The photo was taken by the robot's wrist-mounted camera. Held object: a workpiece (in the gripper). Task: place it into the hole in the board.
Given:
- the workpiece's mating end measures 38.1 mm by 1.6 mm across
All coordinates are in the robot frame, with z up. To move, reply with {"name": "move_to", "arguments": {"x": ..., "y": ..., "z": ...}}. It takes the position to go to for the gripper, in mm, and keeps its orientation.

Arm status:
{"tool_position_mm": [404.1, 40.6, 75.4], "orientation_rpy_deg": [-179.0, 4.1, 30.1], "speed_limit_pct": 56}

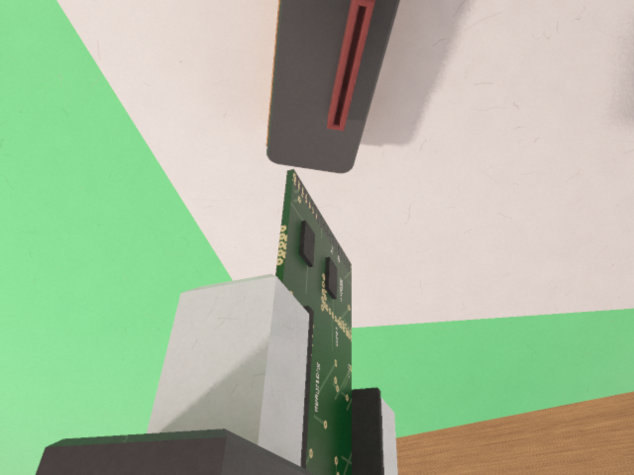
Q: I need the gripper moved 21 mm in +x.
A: {"name": "move_to", "arguments": {"x": 425.1, "y": 40.6, "z": 75.4}}
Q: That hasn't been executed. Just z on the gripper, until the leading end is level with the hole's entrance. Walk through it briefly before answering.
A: Now at [404.1, 40.6, 75.4]
Move by [0.0, 0.0, -51.7]
x: 404.1 + 0.0 = 404.1
y: 40.6 + 0.0 = 40.6
z: 75.4 - 51.7 = 23.7
So: {"name": "move_to", "arguments": {"x": 404.1, "y": 40.6, "z": 23.7}}
